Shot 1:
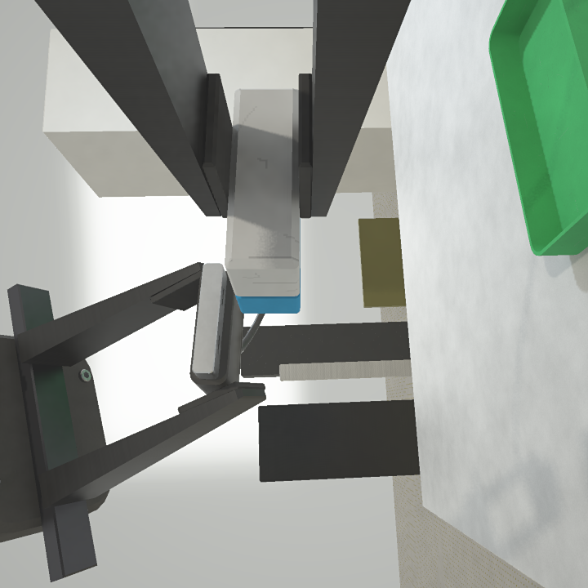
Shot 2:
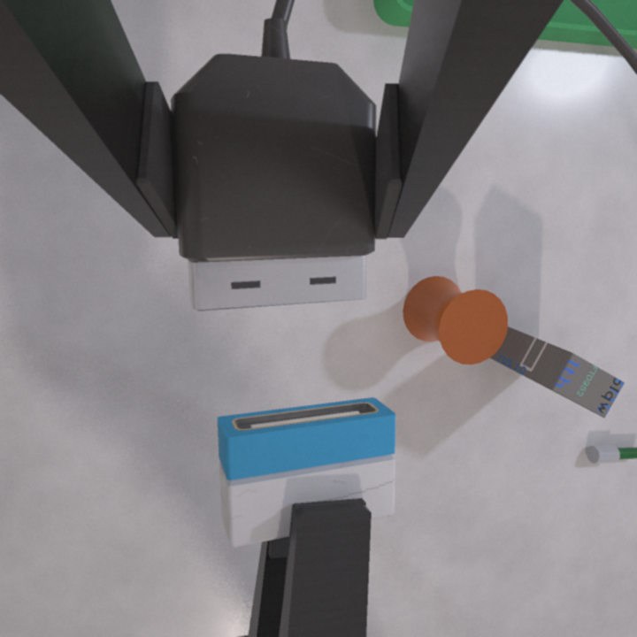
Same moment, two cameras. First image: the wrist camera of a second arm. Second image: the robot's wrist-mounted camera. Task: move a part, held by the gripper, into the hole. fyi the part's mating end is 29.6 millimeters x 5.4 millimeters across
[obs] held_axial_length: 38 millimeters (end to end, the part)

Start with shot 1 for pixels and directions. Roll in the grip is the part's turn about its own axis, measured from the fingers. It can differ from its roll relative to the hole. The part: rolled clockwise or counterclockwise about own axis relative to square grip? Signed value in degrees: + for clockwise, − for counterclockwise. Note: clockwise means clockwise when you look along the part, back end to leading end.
-20
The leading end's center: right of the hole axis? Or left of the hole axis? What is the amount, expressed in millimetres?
left, 19.9 mm
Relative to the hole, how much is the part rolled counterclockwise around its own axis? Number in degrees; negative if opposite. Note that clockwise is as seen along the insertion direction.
+2
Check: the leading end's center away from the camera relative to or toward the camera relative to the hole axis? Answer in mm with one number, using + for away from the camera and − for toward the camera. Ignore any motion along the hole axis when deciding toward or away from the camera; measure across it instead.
-3.3
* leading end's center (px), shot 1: [208, 315]
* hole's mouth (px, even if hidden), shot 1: [272, 232]
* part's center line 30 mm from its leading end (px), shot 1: [224, 345]
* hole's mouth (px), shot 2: [307, 415]
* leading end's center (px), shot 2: [281, 302]
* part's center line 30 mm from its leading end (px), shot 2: [277, 115]
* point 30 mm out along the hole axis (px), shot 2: [304, 274]
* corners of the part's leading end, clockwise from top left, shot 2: [189, 306], [355, 295], [368, 299], [194, 311]
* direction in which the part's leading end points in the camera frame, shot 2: [0.01, 0.98, 0.19]
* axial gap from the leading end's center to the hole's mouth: 27.5 mm
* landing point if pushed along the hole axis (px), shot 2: [284, 456]
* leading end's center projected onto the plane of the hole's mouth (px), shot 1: [185, 274]
